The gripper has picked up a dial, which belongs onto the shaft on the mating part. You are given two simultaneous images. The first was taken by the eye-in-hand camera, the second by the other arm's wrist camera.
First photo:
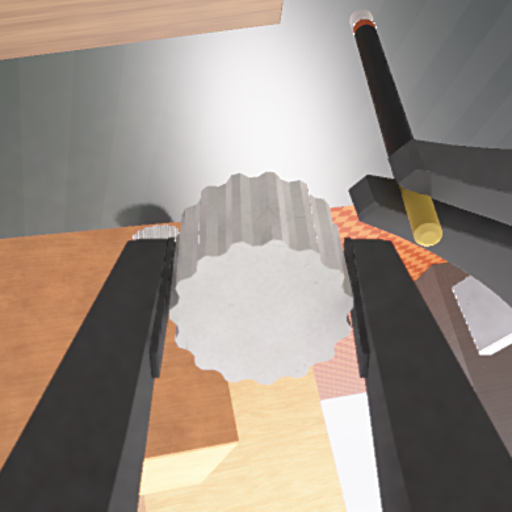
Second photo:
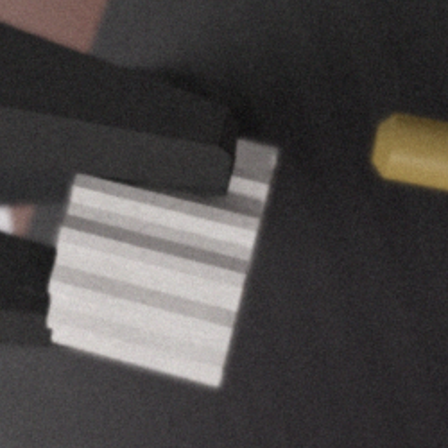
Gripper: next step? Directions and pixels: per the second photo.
Swing the dial's back end 2.6° down in the image, pivoting on its leading end. Move the dial 13.5 mm up in the image and 28.3 mm closer to the camera. Then slide it straight on.

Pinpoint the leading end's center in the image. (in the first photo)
(257, 240)

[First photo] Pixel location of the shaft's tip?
(429, 238)

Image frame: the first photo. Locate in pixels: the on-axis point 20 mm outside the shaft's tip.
(453, 315)

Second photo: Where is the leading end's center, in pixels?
(249, 266)

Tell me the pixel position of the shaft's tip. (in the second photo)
(376, 142)

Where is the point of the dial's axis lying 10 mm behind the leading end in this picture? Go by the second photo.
(162, 244)

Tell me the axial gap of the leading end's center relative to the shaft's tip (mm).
8.7

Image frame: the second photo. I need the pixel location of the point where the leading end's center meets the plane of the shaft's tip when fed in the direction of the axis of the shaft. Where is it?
(326, 283)

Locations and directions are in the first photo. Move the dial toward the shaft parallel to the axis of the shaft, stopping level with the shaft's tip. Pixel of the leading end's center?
(257, 210)

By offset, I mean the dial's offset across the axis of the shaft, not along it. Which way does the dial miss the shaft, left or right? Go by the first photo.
left

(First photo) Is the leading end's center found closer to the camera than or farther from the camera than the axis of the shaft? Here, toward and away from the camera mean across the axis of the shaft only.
closer

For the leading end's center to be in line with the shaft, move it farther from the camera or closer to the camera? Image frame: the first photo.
farther

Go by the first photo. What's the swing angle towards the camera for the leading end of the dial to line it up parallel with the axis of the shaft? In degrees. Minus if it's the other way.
1.2
